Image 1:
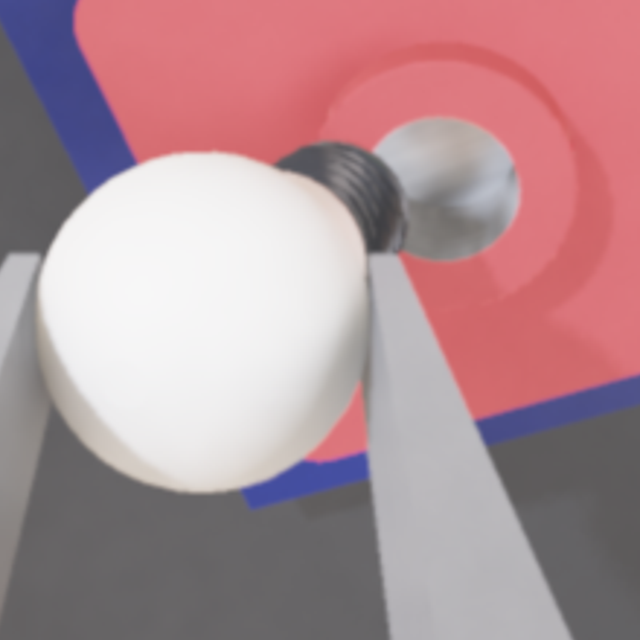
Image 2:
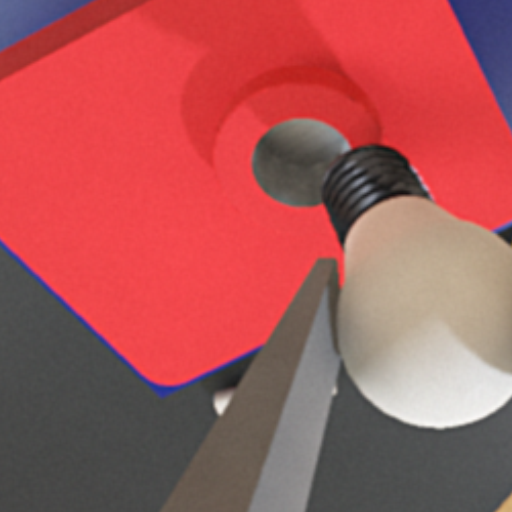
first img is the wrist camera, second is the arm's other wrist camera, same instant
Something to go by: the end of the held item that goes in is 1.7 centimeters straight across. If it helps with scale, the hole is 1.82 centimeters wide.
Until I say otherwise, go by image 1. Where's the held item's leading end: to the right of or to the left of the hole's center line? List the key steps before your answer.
Leading end at (339, 210), hole at (440, 191)
Gap along the axis ≈ 8.4 mm
Pushed straight in, it lands at (348, 182)
Its miss has a component of 91.6 px left
Scale that way ≈ 8.59 px/mm
Offset = 91.6 / 8.59 = 10.7 mm
=> Left

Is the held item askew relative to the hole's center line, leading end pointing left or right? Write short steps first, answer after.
Leading end at (339, 210)
30 mm back along its center line: (228, 299)
If it were straight, that would be at (298, 340)
The difference has a component of 76.8 px left
At about 11.25 px/mm, that's 76.8 / 11.25 = 6.8 mm
Its rear end leans asin(6.8 / 30) = 13° that way, so its leading end points right
=> Right

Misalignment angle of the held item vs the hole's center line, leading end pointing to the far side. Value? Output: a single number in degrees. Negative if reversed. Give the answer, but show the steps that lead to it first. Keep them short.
Leading end at (339, 210)
30 mm back along its center line: (228, 299)
If it were straight, that would be at (298, 340)
The difference has a component of 19.8 px to the near side
At about 9.9 px/mm, that's 19.8 / 9.9 = 2.0 mm
Its rear end leans asin(2.0 / 30) = 4° that way, so its leading end points to the far side
=> 4
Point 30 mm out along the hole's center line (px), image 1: (426, 309)
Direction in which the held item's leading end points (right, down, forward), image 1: [0.39, -0.23, 0.89]
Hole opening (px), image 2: (303, 164)
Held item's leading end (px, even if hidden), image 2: (366, 183)
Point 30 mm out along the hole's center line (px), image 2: (302, 259)
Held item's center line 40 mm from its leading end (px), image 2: (452, 344)
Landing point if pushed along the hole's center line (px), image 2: (363, 160)

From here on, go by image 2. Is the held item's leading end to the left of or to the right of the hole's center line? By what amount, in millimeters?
Right, 10.8 mm
